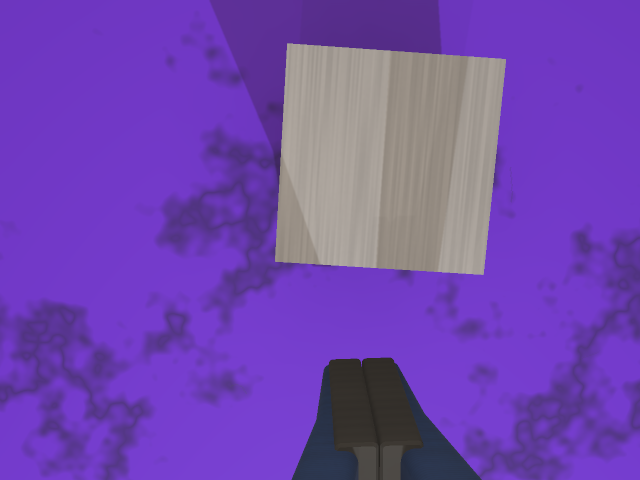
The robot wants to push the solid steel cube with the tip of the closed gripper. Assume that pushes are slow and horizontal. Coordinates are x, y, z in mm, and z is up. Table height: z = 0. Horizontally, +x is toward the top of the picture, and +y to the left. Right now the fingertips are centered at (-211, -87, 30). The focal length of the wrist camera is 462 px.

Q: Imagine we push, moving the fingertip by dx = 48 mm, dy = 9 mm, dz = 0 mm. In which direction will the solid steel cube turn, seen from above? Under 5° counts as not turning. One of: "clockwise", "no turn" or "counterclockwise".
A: clockwise

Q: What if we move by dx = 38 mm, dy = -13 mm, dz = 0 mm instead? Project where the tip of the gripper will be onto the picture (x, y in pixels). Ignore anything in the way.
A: (417, 236)
